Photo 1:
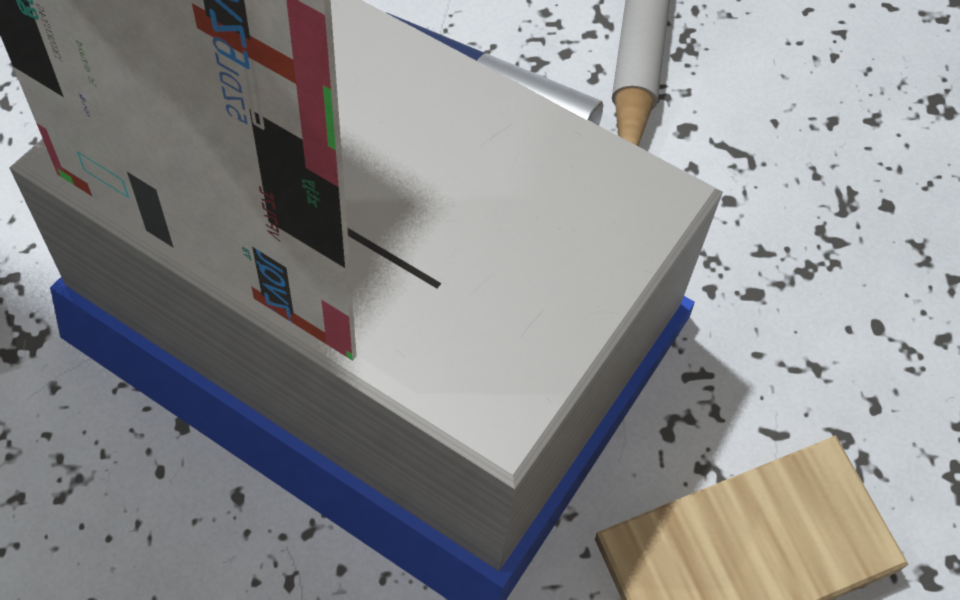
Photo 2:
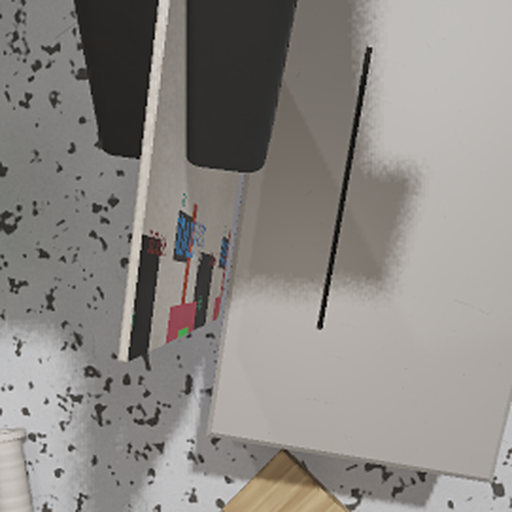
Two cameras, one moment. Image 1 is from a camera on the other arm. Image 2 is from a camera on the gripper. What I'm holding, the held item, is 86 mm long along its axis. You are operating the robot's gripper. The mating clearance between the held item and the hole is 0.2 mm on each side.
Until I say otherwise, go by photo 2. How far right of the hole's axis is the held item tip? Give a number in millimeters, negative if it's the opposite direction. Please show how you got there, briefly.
Tip at [236, 177], hole at [343, 194]
Gap along the axis ≈ 9.1 mm
Pushed straight in, it lands at [240, 183]
Its miss has a component of 103.5 px left
Scale that way ≈ 4.95 px/mm
Offset = 103.5 / 4.95 = 20.9 mm
Answer: -20.9

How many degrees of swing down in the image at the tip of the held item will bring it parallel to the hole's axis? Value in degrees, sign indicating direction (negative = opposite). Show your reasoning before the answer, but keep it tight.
Tip at [236, 177]
50 mm back along its center line: [207, 127]
If it were straight, that would be at [204, 125]
The difference has a component of 1.8 px down in the image
At about 8.27 px/mm, that's 1.8 / 8.27 = 0.2 mm
Its rear end leans asin(0.2 / 50) = 0° that way
Answer: 0

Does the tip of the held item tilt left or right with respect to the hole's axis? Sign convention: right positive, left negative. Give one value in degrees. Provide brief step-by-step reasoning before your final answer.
Tip at [236, 177]
50 mm back along its center line: [207, 127]
If it were straight, that would be at [204, 125]
The difference has a component of 2.2 px right
At about 7.62 px/mm, that's 2.2 / 7.62 = 0.3 mm
Its rear end leans asin(0.3 / 50) = 0° that way
Answer: 0
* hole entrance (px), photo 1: [296, 201]
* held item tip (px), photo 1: [201, 262]
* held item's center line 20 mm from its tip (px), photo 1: [177, 175]
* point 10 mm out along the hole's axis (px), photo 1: [290, 161]
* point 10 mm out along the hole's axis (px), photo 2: [346, 188]
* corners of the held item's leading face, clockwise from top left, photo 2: [255, 31], [259, 32], [219, 311], [215, 311]
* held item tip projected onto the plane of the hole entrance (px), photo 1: [210, 296]

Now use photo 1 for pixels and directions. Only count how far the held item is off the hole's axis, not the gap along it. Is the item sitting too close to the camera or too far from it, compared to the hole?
Too close

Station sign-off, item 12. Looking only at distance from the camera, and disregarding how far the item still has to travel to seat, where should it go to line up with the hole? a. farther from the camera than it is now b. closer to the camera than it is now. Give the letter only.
a
